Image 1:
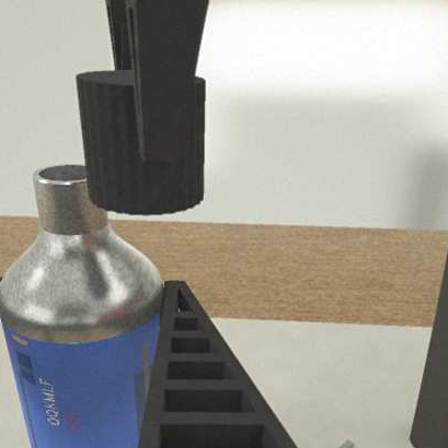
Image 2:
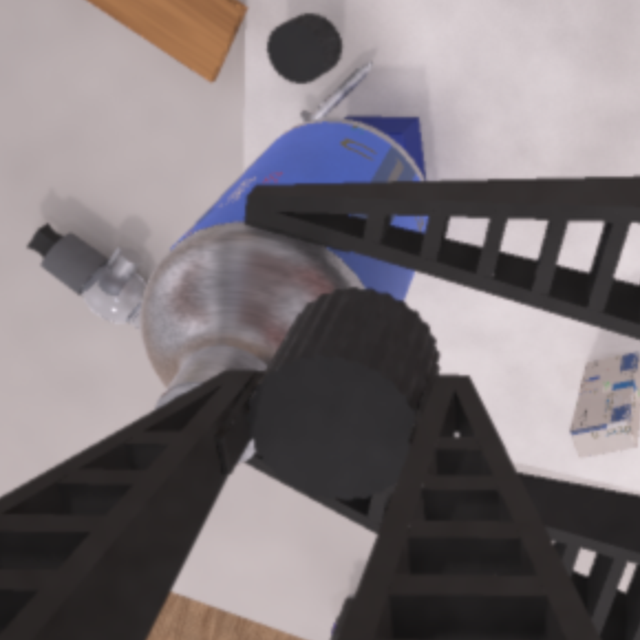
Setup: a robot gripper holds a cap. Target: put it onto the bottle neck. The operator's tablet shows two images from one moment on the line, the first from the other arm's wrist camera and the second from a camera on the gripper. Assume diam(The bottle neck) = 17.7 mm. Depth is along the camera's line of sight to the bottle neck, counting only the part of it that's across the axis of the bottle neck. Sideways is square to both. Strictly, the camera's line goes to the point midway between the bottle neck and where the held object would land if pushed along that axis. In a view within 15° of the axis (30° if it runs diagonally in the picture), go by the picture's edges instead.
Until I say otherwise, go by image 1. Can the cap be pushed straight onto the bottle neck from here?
No. Move the cap 17 mm left and 28 mm farther from the camera. Then guide it straight on.
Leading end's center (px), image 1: [147, 195]
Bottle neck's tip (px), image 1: [68, 172]
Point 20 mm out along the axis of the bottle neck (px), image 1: [57, 87]
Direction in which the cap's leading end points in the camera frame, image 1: [-0.05, 0.85, 0.53]
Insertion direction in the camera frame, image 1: [-0.05, 0.85, 0.53]
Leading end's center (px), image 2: [365, 355]
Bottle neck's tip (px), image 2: [206, 427]
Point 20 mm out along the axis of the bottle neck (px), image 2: [164, 495]
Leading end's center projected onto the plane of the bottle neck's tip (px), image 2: [368, 348]
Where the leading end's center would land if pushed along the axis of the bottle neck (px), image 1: [147, 207]
